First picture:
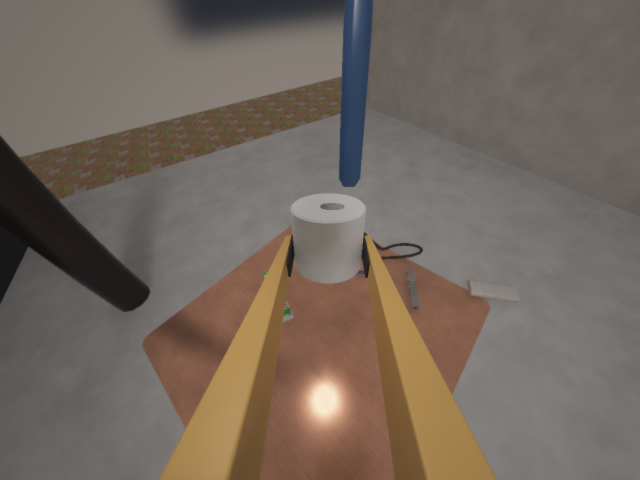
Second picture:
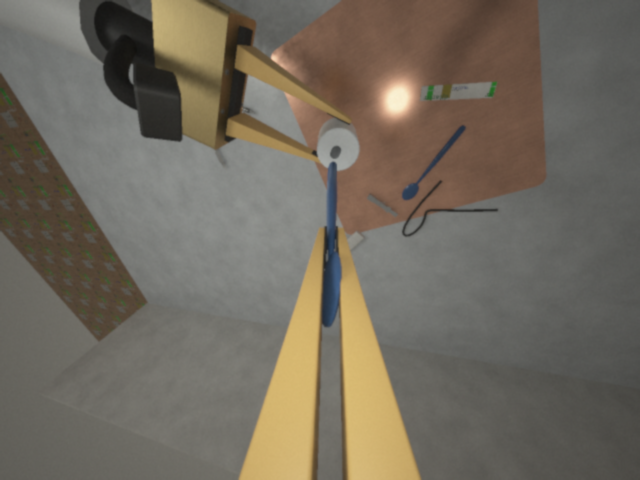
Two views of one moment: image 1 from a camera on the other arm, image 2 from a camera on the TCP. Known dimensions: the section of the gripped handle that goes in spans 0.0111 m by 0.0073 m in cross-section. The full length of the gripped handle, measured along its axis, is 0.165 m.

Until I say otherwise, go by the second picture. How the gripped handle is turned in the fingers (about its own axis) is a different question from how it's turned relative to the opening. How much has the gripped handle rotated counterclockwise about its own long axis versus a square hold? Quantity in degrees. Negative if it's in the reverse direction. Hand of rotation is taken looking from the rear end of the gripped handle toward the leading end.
-19

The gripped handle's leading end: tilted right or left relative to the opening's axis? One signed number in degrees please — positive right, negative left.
0

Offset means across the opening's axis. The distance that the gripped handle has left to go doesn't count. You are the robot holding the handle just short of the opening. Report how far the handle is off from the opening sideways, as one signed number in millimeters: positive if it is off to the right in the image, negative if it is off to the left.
-3.2 mm

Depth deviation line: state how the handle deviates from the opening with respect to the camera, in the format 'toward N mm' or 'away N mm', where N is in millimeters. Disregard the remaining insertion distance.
away 8.1 mm

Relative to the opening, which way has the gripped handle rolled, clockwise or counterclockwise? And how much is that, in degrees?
counterclockwise, 4°
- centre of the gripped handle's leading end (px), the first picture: (349, 185)
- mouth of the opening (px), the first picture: (332, 206)
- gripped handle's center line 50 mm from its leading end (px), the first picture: (355, 67)
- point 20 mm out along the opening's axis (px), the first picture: (332, 169)
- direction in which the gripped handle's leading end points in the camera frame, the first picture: [0.01, 0.86, 0.51]
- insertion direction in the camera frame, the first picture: [0.01, 0.86, 0.51]
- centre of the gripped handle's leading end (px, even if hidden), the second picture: (332, 165)
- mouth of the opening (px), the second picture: (335, 152)
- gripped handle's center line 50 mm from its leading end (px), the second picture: (331, 191)
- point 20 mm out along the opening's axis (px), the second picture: (335, 160)
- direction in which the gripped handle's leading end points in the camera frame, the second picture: [0.05, -0.66, 0.75]
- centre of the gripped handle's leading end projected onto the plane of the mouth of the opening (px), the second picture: (332, 160)
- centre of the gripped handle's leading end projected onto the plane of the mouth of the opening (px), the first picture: (348, 206)

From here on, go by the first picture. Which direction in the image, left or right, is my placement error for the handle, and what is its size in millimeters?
Right, 8.6 mm

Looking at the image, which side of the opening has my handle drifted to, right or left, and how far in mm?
Right, 8.6 mm
